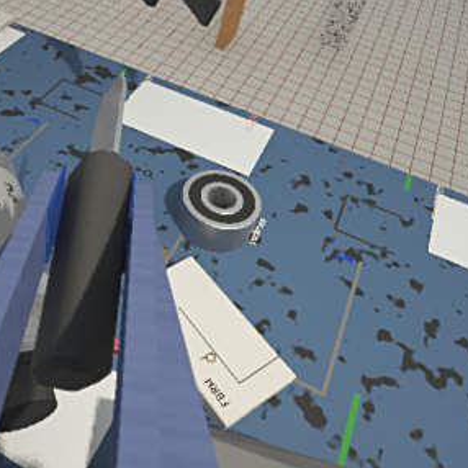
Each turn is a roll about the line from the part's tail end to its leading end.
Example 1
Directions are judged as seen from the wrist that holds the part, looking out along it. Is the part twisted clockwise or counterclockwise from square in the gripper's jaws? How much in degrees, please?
Clockwise, 25 degrees
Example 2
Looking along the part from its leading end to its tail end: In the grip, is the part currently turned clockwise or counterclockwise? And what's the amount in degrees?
Counterclockwise, 25 degrees
